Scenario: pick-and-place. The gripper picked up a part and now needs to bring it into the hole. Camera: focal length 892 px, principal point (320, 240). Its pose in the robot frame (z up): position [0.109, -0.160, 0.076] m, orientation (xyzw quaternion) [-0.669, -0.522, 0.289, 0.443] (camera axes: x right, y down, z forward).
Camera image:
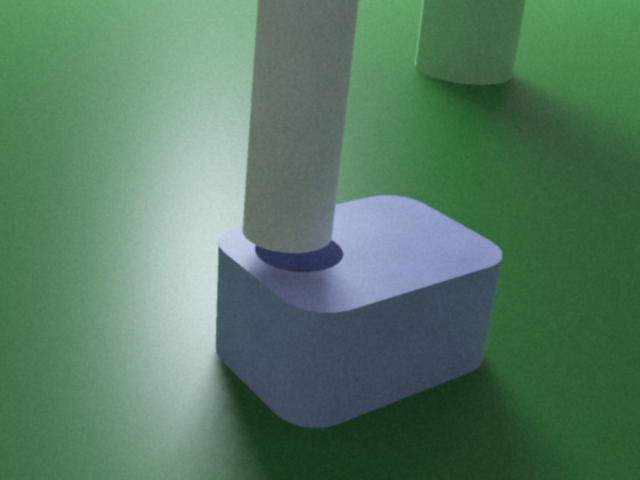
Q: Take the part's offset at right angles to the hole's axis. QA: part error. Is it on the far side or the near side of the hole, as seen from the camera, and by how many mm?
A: Near side, 2.3 mm

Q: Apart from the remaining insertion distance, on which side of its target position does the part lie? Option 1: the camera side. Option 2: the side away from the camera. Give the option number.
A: 1

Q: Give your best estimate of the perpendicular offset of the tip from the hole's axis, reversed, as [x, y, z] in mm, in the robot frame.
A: [-1.4, 3.5, 0.0]

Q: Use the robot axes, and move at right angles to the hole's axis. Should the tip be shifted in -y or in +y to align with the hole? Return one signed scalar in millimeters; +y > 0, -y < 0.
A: +3.5
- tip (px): (287, 233)
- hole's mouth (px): (299, 250)
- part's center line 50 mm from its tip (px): (308, 3)
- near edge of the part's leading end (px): (285, 252)
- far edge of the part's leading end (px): (288, 215)
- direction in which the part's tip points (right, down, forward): [-0.10, 0.90, 0.42]
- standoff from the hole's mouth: 5.4 mm
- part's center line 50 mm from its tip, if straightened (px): (302, 3)
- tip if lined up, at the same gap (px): (300, 229)
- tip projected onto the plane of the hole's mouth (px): (285, 254)
